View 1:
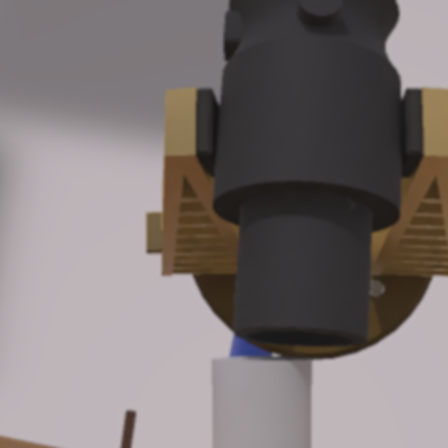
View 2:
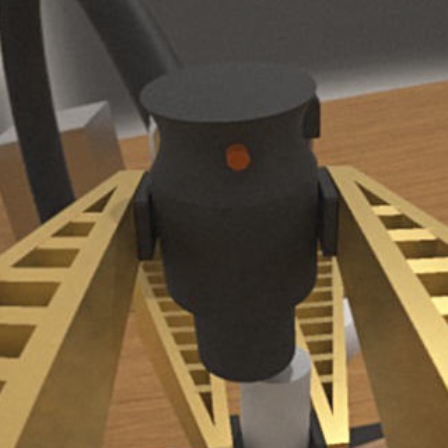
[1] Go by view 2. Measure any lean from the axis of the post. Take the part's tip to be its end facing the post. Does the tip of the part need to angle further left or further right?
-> Further left

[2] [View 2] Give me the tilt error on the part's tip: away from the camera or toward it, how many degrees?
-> Away from the camera, 8°

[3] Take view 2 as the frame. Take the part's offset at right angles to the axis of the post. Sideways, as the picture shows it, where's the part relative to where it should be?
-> Too far left
